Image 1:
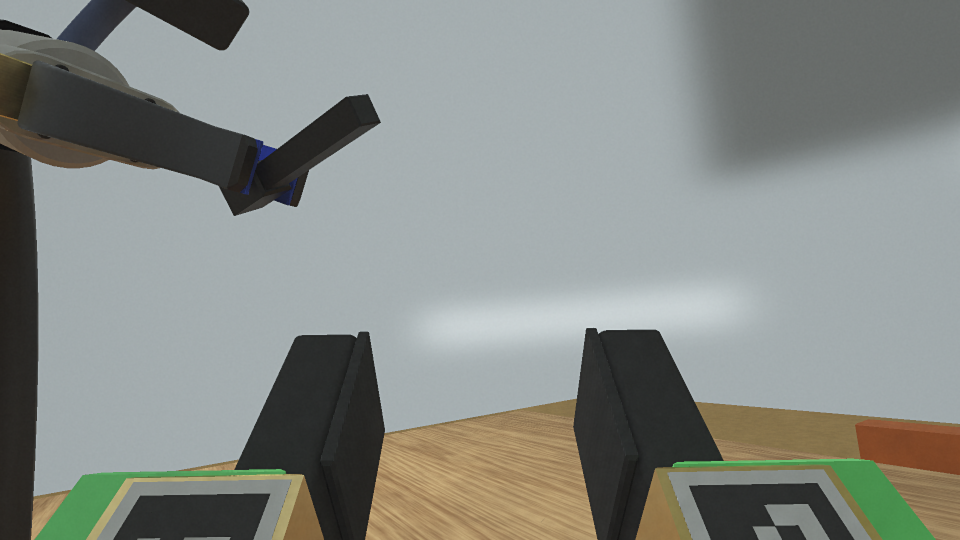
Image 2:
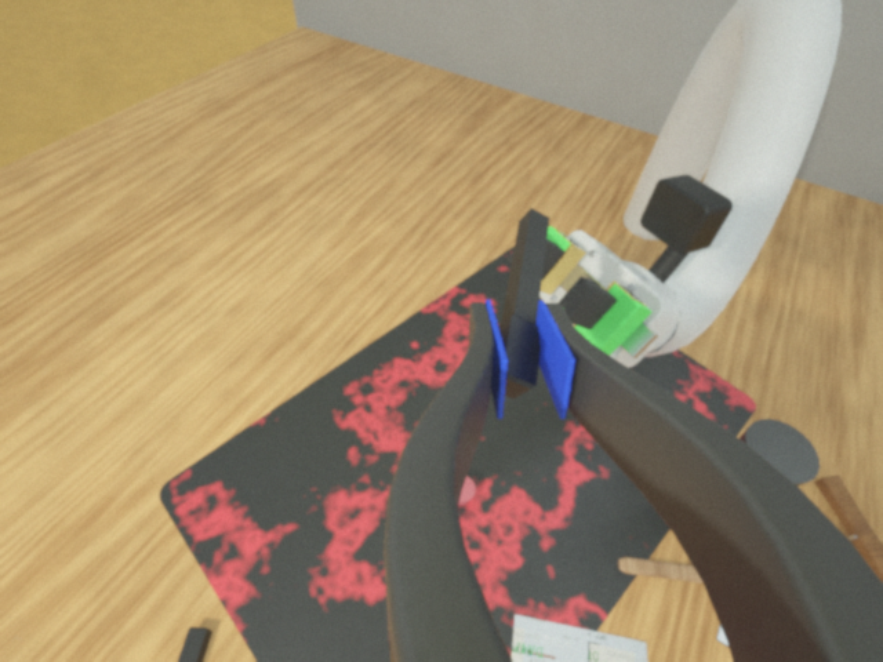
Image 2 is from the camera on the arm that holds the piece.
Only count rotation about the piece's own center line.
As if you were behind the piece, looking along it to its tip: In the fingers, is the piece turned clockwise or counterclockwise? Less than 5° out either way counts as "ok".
Clockwise

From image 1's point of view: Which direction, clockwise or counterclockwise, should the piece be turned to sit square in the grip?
Clockwise

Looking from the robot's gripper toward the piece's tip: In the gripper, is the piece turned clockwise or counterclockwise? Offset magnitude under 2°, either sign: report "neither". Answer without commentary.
Clockwise

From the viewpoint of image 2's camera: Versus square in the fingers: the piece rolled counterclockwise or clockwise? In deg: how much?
Clockwise, 23.8°
